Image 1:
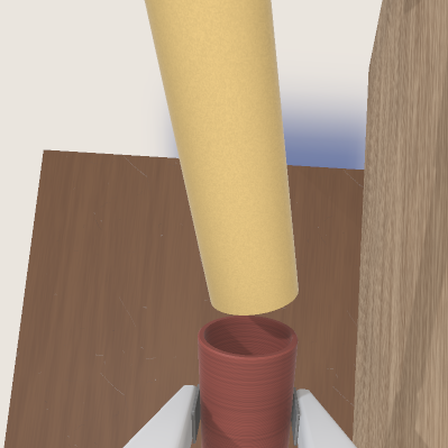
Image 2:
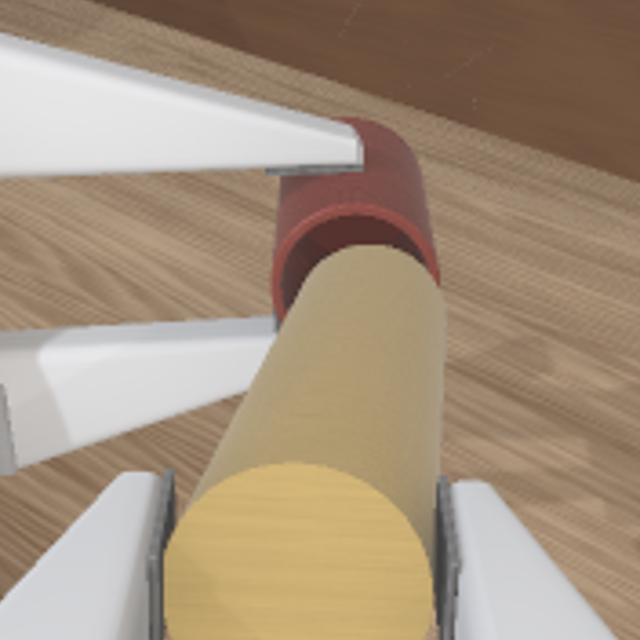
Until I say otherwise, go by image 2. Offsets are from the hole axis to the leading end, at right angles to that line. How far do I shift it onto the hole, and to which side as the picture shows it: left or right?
2 mm to the left
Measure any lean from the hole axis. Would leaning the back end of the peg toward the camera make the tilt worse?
Yes
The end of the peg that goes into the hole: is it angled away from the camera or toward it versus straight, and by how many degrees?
Away from the camera, 10°
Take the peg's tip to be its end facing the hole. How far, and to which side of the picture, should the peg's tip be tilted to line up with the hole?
4° to the left
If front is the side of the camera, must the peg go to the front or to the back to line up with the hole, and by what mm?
To the front, 1 mm.
